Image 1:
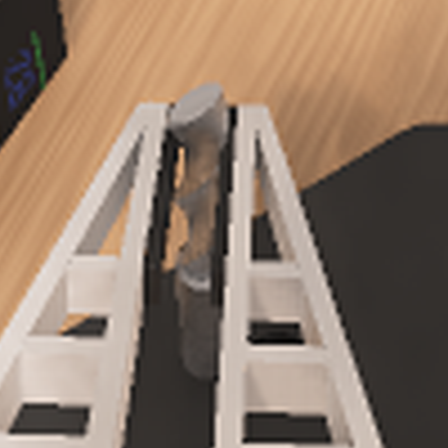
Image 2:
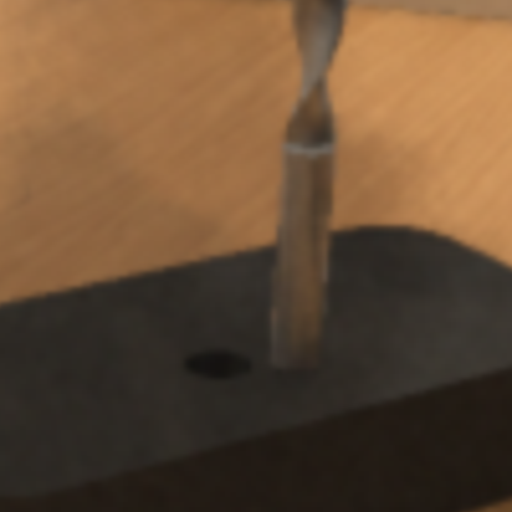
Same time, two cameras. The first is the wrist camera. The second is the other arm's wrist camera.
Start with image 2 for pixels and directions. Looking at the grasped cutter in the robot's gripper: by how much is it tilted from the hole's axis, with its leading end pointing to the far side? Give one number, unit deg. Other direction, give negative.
0

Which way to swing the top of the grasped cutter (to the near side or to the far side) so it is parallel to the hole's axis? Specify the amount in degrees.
0 deg

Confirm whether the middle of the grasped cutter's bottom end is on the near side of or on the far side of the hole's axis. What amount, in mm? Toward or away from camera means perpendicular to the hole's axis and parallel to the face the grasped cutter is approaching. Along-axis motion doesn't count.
near side, 0.1 mm
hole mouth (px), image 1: (278,363)
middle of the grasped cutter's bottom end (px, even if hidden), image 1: (206,356)
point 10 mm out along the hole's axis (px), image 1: (280,334)
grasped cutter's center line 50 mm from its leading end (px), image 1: (199,182)
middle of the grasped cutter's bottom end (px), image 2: (294,366)
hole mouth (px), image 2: (218,364)
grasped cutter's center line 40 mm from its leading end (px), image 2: (315,60)
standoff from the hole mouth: 0.3 mm
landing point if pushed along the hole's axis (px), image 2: (294,368)
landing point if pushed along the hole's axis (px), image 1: (206,357)

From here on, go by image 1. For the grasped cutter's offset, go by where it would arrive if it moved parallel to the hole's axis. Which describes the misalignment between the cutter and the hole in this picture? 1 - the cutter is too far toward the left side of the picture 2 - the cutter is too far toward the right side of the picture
1
